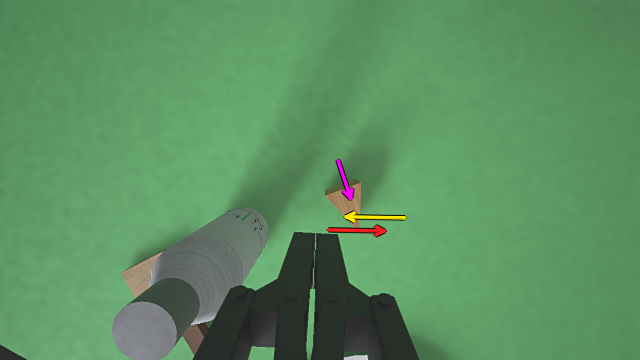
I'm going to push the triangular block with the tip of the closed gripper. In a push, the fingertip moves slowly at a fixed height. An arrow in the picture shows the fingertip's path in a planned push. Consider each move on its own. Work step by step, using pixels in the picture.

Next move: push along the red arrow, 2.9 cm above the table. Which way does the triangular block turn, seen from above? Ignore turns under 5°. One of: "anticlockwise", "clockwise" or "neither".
Center of mass: [346, 200]
Path: [329, 229] to [384, 231]
Looking along the push, its line passes 2.4 cm right of the center of mass.
Pushing on the right turns it counterclockwise.
Answer: anticlockwise

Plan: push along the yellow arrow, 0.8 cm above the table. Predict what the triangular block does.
Center of mass: [346, 200]
Path: [404, 217] to [346, 216]
Looking along the push, its line passes 1.7 cm left of the center of mass.
Pushing on the left turns it clockwise.
Answer: It slides, and turns clockwise by about 50° (seen from above).
